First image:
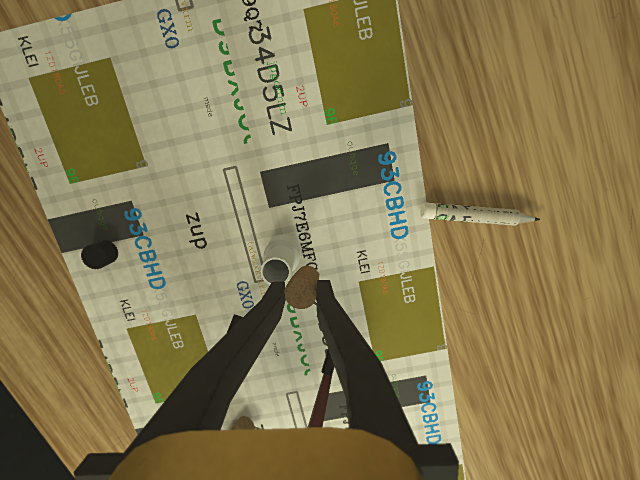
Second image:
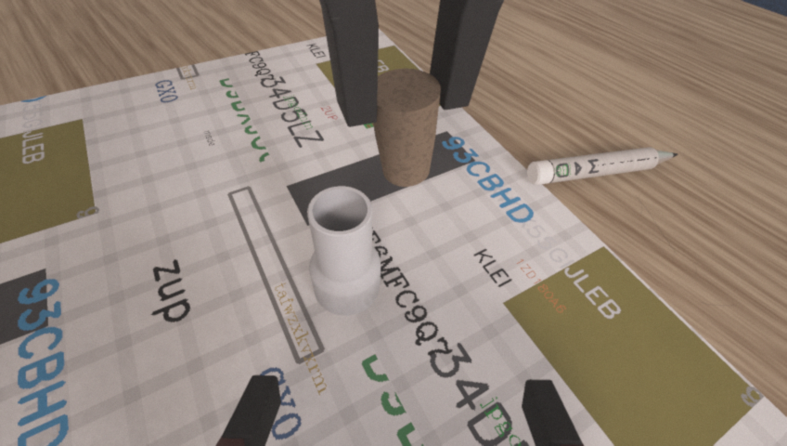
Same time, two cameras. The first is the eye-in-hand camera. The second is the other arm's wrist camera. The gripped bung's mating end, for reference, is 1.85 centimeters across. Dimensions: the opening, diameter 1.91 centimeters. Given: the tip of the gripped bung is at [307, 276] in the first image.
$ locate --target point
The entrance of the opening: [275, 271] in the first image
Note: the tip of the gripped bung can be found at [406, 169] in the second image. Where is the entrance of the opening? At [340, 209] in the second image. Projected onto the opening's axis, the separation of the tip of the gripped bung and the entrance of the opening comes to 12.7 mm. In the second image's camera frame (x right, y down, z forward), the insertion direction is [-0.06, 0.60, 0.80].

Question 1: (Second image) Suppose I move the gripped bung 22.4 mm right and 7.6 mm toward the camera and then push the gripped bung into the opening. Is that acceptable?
No. That move goes the wrong way. Tilt the gripped bung's back end 6° right, pivoting on its leading end. Move the gripped bung 22.4 mm left and 7.6 mm toward the camera. Then guide it straight in.
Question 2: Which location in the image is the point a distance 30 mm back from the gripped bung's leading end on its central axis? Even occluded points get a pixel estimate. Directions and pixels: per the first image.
[300, 293]
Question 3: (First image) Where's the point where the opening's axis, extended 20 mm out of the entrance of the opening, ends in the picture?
[271, 281]
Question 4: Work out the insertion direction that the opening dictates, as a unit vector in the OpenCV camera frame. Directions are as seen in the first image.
[0.00, -0.24, 0.97]
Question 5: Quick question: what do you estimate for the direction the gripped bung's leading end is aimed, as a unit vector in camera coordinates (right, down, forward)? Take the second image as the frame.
[0.04, 0.58, 0.81]
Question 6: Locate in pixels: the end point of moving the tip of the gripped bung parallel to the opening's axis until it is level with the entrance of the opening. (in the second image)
[403, 194]
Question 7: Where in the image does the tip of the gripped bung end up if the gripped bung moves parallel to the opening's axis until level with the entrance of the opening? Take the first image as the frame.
[308, 270]
